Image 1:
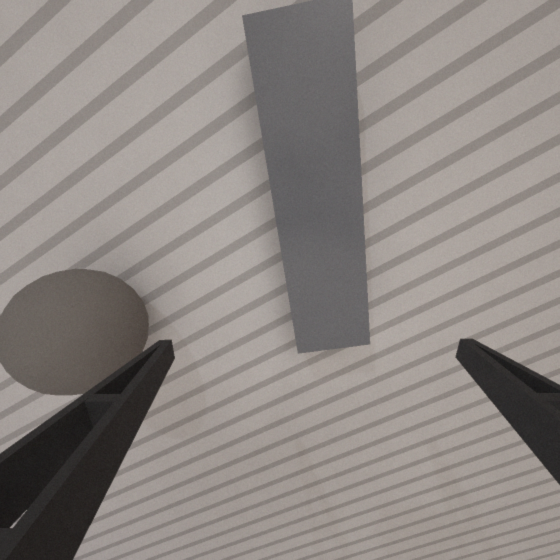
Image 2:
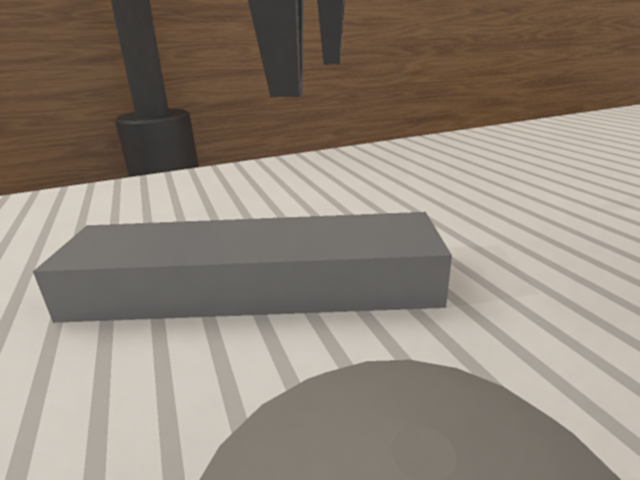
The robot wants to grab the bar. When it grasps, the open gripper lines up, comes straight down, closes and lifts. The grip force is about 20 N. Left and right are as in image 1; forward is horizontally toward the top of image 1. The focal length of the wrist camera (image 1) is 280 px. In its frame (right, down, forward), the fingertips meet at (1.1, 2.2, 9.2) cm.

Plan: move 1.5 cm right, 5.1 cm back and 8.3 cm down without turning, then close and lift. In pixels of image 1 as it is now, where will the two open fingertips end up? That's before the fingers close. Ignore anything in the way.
(250, 340) and (390, 339)

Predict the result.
It slips out as the fingers close.

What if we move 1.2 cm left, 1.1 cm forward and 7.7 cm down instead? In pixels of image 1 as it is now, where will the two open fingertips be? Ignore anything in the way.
(198, 252) and (361, 251)

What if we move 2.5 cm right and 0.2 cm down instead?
(248, 345) and (528, 344)

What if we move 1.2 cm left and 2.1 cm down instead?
(161, 317) and (395, 316)

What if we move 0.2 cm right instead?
(178, 349) and (462, 348)

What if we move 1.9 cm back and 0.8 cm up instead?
(172, 412) and (459, 412)

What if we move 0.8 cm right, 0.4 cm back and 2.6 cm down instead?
(215, 320) and (438, 319)

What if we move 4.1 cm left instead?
(49, 348) and (330, 347)
